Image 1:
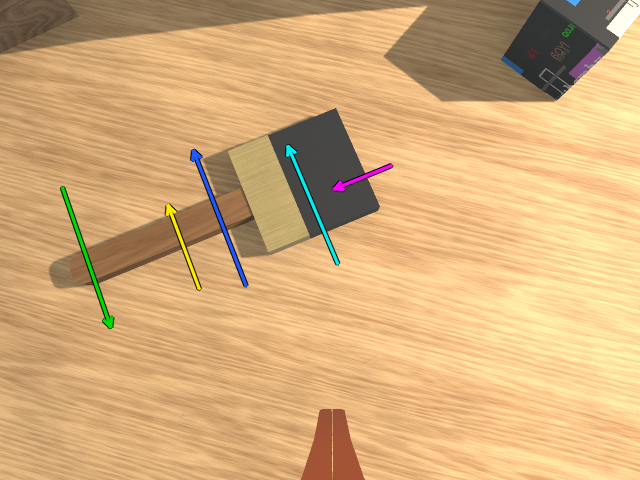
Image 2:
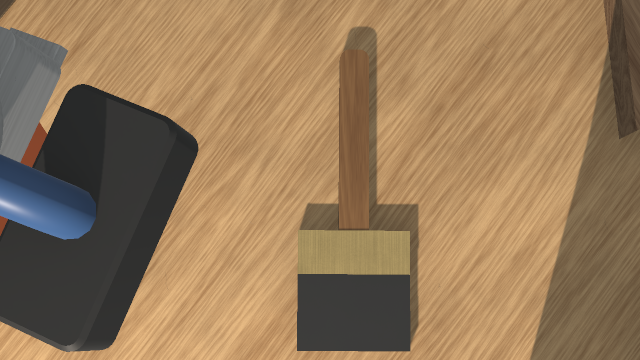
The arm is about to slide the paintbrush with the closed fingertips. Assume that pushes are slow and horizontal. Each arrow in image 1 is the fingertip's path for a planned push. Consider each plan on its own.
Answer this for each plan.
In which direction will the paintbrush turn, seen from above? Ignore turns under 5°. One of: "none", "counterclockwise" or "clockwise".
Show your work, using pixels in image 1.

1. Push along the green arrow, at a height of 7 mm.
Center of mass: [256, 200]
Path: [62, 188] to [110, 326]
Looking along the push, its line passes 107 mm right of the center of mass.
Pushing on the right turns it counterclockwise.
Answer: counterclockwise

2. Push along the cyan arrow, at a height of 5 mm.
Center of mass: [256, 200]
Path: [337, 263] to [288, 146]
Looking along the push, its line passes 30 mm right of the center of mass.
Pushing on the right turns it counterclockwise.
Answer: counterclockwise
